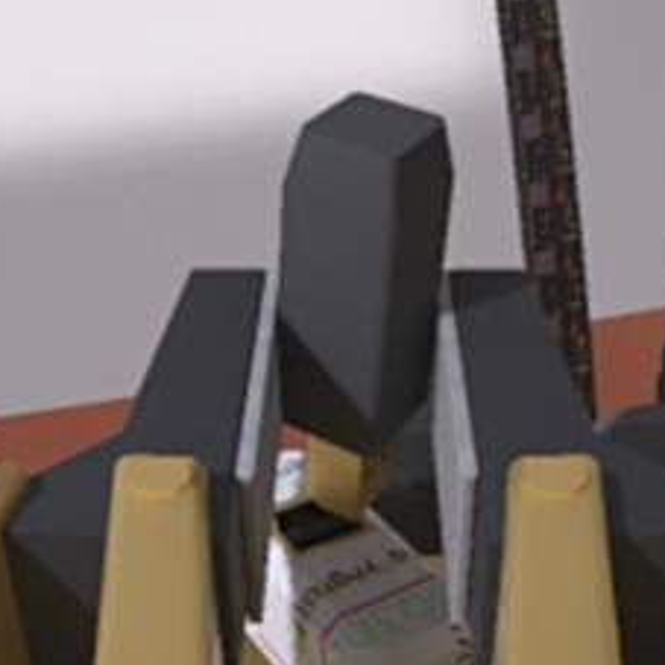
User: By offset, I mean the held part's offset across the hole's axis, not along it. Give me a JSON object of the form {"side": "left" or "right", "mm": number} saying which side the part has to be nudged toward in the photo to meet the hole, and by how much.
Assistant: {"side": "left", "mm": 4}
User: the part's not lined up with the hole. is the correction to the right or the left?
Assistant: to the left
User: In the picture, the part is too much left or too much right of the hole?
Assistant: Too much right
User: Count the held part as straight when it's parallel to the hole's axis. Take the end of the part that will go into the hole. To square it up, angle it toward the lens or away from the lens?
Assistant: Toward the lens
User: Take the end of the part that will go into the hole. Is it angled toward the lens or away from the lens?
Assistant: Away from the lens
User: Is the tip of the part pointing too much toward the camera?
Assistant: No
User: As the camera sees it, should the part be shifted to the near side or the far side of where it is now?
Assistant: the near side
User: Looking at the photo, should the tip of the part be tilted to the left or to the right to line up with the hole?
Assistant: To the right.
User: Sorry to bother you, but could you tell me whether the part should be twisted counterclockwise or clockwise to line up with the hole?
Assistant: Clockwise
